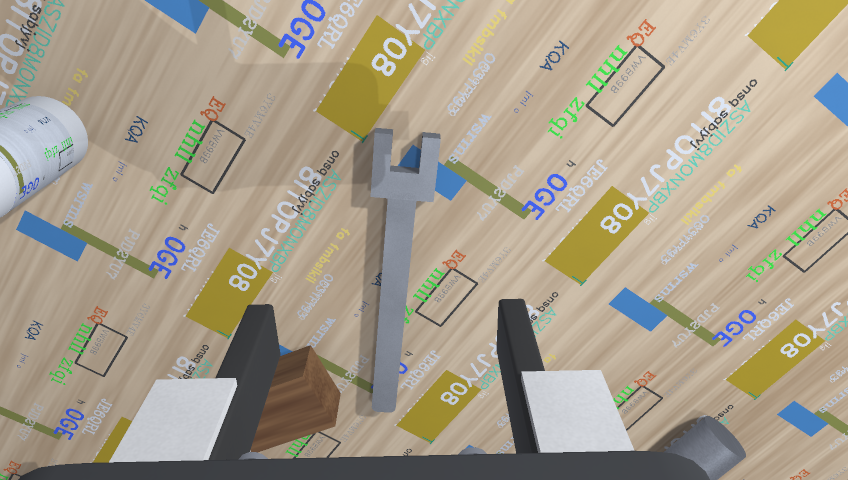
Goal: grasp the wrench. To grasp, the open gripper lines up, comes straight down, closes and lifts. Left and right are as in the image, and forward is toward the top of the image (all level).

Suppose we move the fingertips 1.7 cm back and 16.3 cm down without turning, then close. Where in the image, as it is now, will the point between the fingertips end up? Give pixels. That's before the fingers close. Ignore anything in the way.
[401, 172]

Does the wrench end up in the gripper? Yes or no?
No
